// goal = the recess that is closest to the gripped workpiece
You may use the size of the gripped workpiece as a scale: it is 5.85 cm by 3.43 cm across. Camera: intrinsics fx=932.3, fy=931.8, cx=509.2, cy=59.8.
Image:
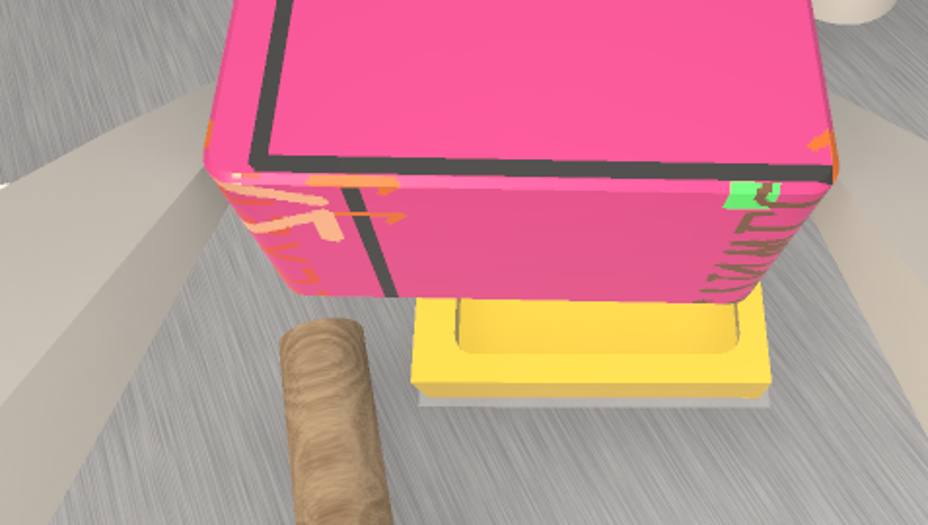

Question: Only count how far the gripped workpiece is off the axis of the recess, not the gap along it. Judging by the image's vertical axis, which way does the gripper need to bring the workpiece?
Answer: Up
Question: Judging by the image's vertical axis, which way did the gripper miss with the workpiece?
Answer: Down
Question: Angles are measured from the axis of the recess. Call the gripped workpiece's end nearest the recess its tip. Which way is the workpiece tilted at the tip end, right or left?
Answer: Left
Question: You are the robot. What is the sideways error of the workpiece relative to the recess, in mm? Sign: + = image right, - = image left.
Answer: -7.6 mm
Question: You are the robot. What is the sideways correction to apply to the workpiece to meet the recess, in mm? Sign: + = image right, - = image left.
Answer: +7.6 mm
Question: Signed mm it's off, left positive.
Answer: 7.6 mm
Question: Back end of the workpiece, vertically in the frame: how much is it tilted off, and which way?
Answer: 2°, up
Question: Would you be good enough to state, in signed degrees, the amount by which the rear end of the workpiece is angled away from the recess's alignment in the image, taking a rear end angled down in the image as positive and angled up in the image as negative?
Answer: -2°
